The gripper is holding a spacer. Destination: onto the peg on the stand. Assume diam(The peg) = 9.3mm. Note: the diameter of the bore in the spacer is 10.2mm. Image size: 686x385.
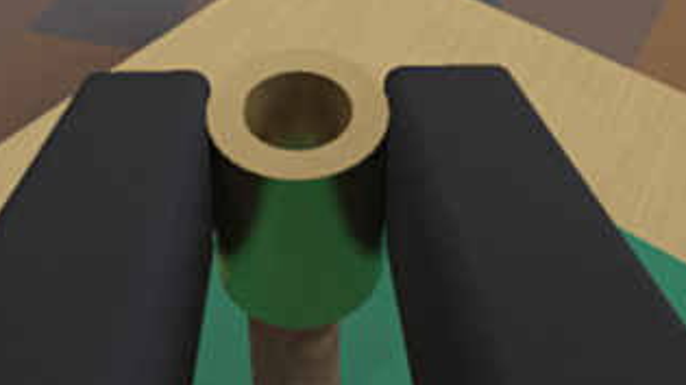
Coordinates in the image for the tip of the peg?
x=292, y=307
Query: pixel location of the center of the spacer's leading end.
x=300, y=256
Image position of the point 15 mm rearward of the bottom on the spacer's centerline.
x=298, y=144
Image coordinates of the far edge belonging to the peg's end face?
x=291, y=270
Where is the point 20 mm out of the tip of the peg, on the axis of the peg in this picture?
x=286, y=157
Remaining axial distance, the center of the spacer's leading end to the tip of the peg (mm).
7.1 mm
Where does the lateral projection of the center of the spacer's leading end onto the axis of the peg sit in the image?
x=290, y=256
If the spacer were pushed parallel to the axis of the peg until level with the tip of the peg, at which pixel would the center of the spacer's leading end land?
x=302, y=307
